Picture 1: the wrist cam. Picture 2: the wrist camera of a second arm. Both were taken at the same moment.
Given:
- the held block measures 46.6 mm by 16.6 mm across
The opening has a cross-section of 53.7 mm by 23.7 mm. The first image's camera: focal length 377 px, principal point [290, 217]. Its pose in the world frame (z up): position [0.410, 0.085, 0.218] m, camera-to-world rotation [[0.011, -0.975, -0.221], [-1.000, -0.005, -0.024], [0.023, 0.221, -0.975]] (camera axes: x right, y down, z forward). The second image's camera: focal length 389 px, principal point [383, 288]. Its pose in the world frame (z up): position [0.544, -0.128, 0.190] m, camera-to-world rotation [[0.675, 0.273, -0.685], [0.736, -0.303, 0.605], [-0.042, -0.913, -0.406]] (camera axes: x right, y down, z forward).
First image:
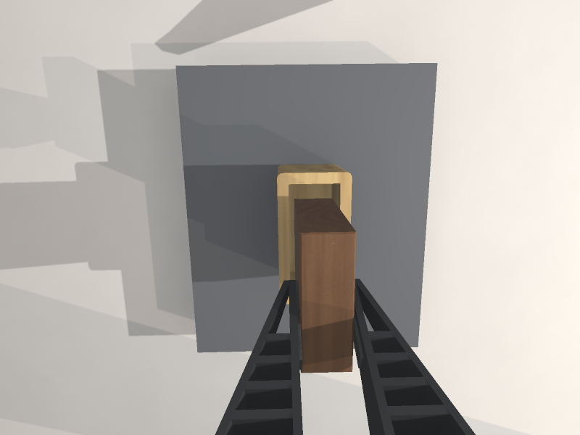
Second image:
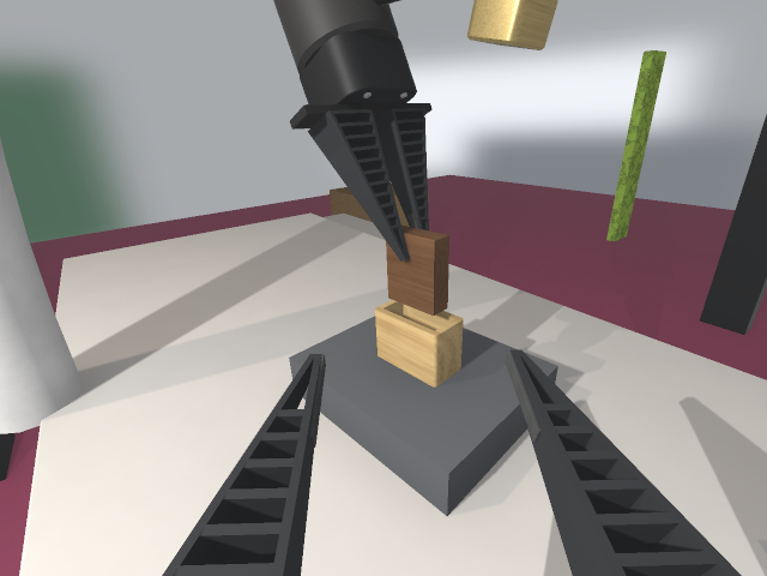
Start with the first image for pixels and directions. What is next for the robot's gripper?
It's lined up and straight, so slide it straight in.
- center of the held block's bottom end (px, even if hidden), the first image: [313, 249]
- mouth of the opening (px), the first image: [314, 240]
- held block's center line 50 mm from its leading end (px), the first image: [325, 296]
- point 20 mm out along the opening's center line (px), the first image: [318, 254]
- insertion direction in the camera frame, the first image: [-0.02, -0.22, 0.98]
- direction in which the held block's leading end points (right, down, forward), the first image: [-0.02, -0.23, 0.97]
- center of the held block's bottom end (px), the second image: [417, 303]
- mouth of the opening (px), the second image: [417, 313]
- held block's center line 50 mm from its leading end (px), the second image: [416, 241]
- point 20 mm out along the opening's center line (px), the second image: [417, 290]
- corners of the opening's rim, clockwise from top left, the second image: [382, 308], [402, 298], [454, 319], [434, 331]
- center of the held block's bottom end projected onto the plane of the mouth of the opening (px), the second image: [417, 312]
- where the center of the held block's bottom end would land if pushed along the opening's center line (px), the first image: [311, 244]
